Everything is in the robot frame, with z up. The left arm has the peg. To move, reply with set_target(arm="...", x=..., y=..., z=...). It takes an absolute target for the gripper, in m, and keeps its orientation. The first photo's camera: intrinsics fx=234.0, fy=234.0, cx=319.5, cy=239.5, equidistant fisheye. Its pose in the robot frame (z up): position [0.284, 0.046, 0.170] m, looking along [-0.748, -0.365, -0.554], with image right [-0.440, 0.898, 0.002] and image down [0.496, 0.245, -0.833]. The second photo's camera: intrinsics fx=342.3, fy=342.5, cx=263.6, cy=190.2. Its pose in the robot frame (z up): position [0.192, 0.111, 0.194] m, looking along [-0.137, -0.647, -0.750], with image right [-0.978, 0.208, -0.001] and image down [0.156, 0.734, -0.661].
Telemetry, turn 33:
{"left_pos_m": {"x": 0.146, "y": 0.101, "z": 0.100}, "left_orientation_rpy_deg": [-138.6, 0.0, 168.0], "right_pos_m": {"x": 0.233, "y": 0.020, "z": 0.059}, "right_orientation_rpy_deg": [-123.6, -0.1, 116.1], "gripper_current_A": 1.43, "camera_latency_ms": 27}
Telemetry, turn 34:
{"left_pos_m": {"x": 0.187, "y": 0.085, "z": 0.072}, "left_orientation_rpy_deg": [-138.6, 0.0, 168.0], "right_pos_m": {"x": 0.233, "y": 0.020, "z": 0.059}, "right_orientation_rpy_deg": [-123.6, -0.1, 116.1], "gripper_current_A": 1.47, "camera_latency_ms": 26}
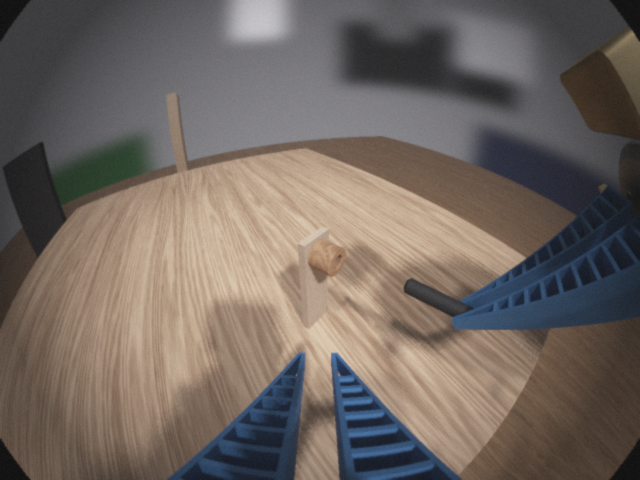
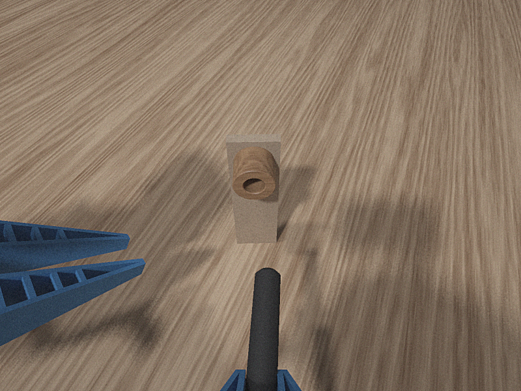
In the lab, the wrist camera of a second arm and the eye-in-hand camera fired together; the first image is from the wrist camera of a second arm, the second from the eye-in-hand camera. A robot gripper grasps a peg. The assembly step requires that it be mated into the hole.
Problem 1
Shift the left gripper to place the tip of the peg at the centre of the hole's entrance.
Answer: set_target(arm="left", x=0.184, y=0.040, z=0.071)
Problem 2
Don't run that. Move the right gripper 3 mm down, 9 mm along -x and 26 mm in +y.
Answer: set_target(arm="right", x=0.224, y=0.046, z=0.056)
